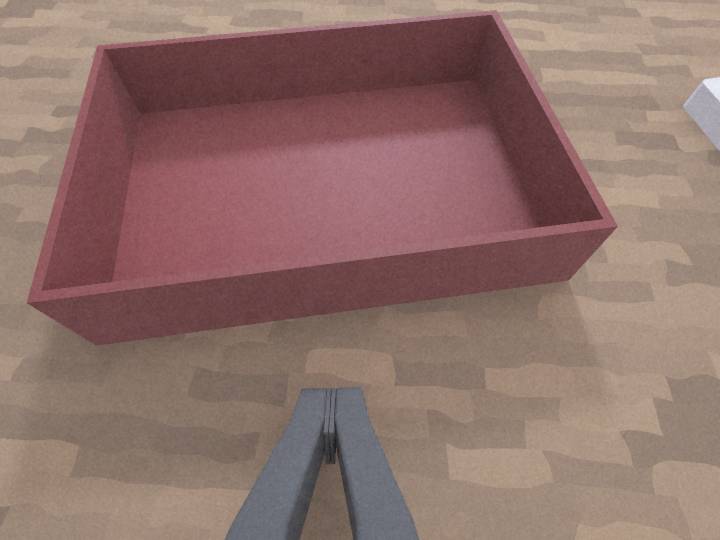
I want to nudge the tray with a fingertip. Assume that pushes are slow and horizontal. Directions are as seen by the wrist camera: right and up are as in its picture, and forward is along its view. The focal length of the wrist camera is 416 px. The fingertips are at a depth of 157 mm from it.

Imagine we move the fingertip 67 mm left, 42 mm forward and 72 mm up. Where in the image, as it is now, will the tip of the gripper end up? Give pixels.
(197, 223)

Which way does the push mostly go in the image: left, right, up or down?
up

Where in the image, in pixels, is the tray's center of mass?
(322, 169)

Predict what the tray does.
It slides, and turns clockwise by about 25° (seen from above).

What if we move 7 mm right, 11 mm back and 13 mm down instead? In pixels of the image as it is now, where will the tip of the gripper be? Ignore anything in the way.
(349, 450)

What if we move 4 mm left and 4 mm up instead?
(321, 392)
